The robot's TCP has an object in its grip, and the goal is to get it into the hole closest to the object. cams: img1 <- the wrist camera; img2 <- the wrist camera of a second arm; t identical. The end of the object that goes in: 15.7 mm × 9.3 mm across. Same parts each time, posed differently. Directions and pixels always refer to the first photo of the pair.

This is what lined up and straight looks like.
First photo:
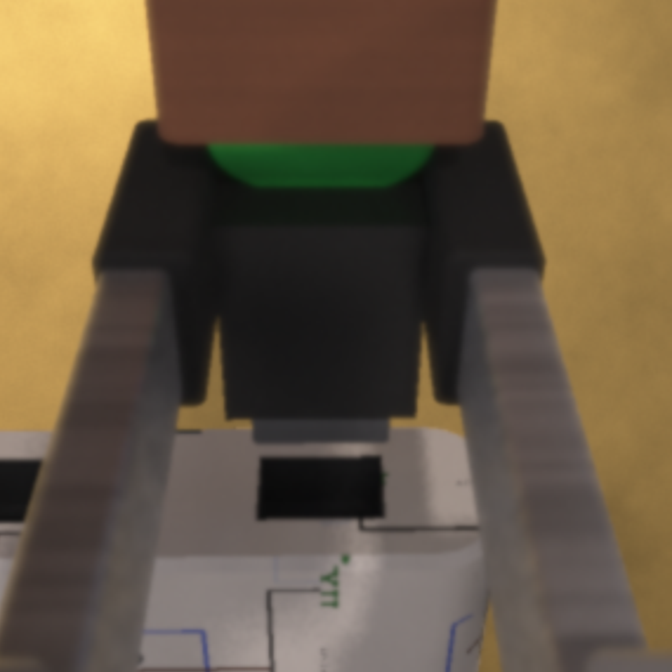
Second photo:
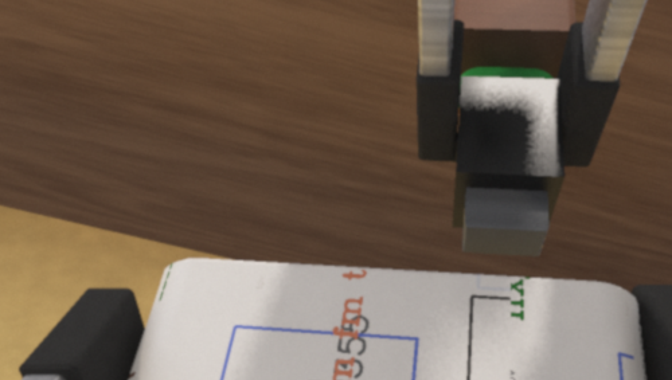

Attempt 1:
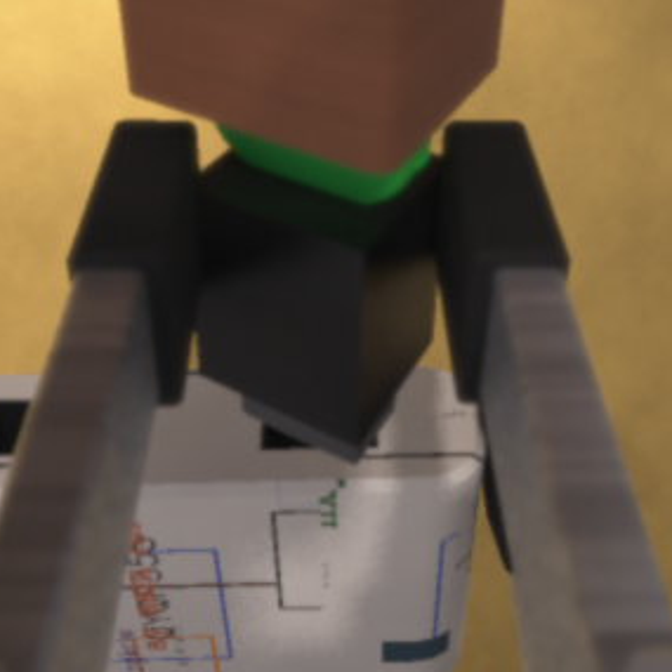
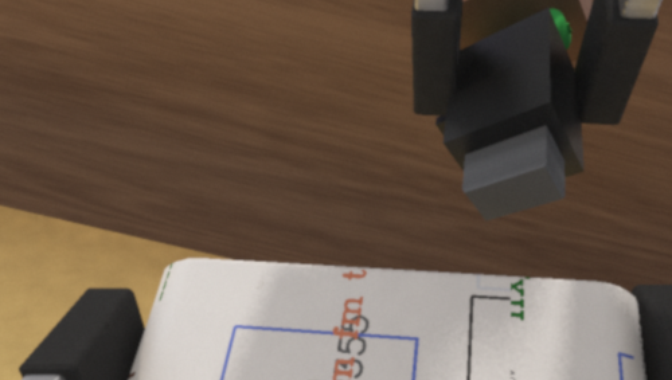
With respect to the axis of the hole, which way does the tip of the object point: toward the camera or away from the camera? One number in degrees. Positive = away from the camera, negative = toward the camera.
-3
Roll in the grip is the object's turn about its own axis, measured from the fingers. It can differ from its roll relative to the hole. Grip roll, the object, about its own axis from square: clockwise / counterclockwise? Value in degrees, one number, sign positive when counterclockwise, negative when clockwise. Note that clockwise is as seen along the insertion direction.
-31
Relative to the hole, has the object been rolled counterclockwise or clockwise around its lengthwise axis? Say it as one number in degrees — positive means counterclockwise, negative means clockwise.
-31
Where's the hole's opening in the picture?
[319, 419]
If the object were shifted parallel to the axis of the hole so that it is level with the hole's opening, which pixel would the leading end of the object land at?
[321, 493]
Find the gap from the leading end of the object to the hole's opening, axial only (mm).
16 mm
